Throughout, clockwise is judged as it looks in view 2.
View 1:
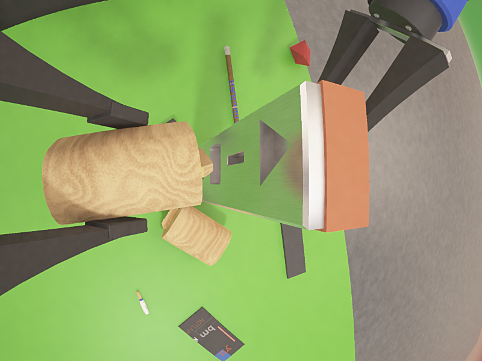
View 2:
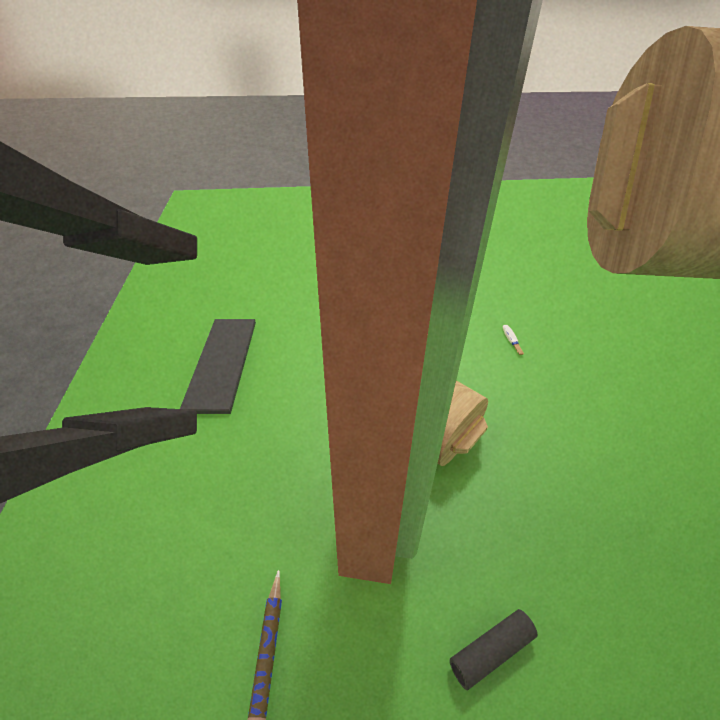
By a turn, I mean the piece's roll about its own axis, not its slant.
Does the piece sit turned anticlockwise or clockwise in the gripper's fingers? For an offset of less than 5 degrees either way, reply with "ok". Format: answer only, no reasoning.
anticlockwise

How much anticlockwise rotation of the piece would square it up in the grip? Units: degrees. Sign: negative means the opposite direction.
-26
